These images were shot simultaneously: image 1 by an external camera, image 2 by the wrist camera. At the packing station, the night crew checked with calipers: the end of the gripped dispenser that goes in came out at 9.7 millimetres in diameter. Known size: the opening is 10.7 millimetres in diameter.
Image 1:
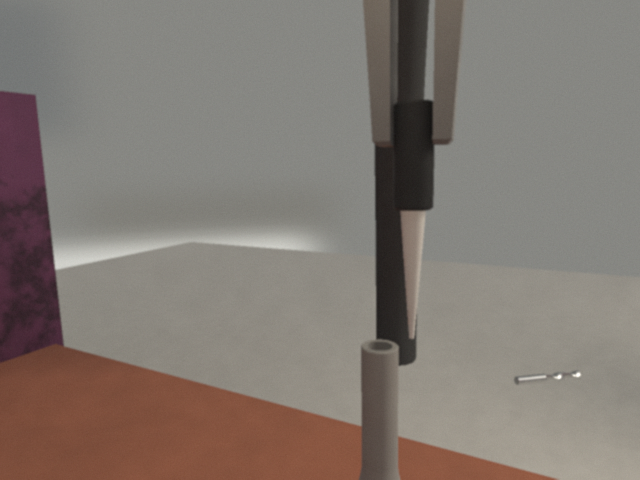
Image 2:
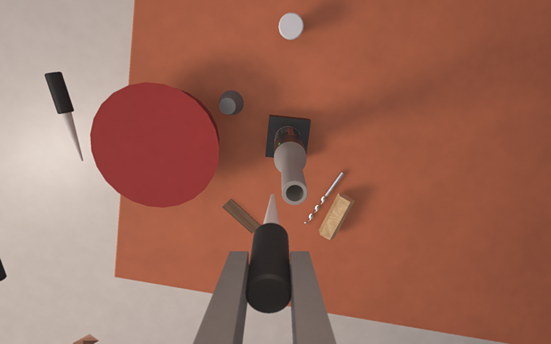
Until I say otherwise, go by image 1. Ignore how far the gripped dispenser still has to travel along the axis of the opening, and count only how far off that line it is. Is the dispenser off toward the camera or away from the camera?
toward the camera
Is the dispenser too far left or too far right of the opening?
right
